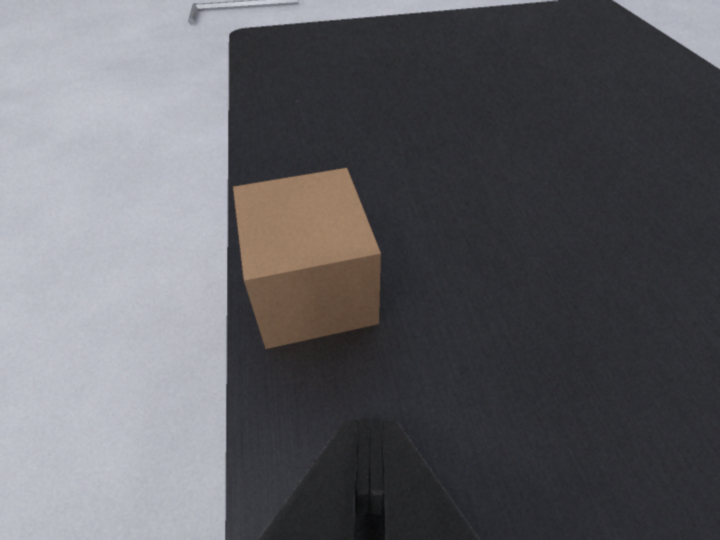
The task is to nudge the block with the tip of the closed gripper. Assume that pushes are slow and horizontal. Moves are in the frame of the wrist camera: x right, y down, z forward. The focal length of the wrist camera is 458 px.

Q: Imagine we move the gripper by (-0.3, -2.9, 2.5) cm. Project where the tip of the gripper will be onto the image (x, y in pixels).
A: (356, 293)

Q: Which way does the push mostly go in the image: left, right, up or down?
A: up

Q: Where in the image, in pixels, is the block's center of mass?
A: (307, 256)

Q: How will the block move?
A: It slides, and turns counterclockwise by about 10° (seen from above).

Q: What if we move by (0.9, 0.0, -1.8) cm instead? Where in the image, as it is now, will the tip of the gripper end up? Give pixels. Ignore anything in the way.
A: (419, 460)

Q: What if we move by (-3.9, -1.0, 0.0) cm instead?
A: (196, 382)

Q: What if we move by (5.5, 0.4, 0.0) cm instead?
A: (614, 444)

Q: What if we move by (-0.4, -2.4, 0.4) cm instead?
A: (353, 316)
